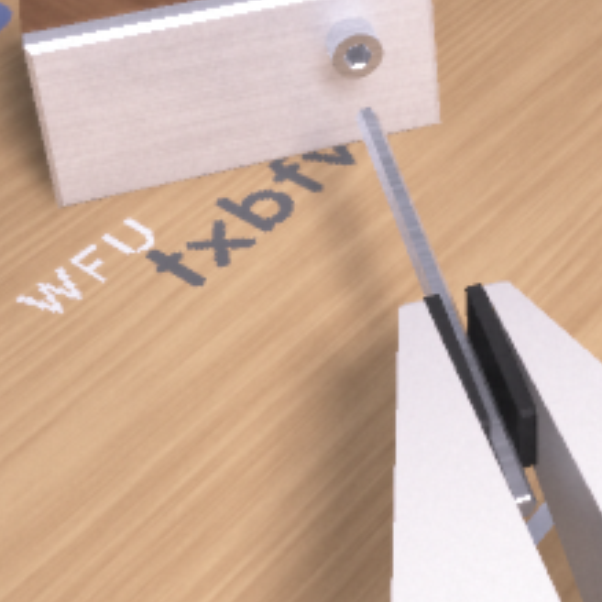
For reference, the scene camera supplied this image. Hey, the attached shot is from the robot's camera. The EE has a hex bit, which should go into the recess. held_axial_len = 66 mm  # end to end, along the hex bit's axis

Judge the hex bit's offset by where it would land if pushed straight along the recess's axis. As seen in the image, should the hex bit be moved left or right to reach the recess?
Right
